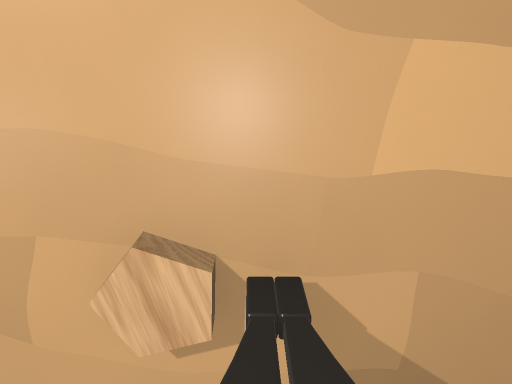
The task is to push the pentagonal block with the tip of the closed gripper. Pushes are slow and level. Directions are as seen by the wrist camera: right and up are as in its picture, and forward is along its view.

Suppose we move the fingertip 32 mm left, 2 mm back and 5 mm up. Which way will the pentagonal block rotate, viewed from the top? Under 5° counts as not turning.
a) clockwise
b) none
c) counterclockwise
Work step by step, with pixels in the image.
The push goes from (273, 287) to (181, 273).
In the image, it goes mostly left.
The center of mass is at (161, 295).
The push's line passes above the center of mass.
Pushing left, above the center of mass, turns it counterclockwise.
Answer: c

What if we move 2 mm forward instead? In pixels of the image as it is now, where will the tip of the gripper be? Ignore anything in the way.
(273, 285)

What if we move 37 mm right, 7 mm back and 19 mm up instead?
(383, 236)
